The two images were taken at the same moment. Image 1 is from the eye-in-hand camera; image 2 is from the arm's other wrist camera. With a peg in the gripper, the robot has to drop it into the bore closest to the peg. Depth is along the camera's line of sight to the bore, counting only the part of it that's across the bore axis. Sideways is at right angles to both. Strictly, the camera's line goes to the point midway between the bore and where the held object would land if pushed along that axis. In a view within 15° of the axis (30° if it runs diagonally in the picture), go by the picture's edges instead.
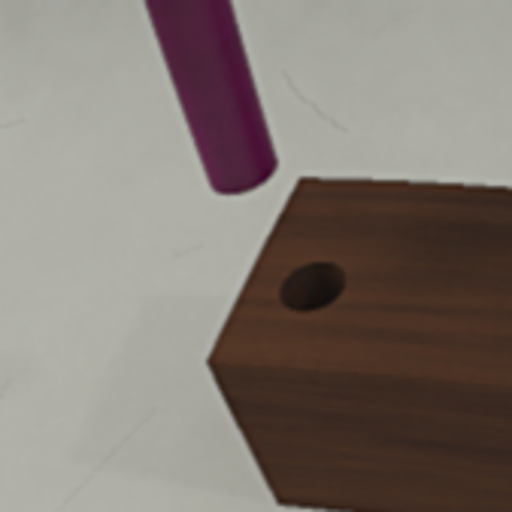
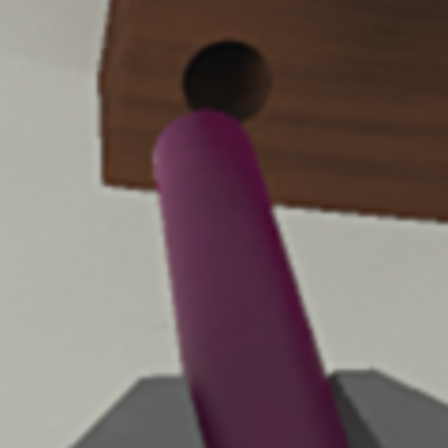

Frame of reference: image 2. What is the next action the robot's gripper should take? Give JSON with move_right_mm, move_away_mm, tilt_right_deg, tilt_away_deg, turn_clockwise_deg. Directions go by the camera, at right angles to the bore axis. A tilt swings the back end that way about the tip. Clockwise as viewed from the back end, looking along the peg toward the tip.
{"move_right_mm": 3.3, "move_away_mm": 1.3, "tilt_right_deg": 0, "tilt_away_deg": 0, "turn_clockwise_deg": 0}
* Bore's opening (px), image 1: [312, 286]
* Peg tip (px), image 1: [243, 171]
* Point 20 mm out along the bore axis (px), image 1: [269, 147]
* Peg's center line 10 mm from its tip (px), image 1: [217, 93]
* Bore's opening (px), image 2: [227, 83]
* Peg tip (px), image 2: [203, 157]
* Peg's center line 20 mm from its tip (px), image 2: [233, 289]
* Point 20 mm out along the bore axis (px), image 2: [258, 177]
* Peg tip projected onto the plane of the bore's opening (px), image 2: [185, 79]
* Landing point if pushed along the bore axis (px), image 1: [283, 286]
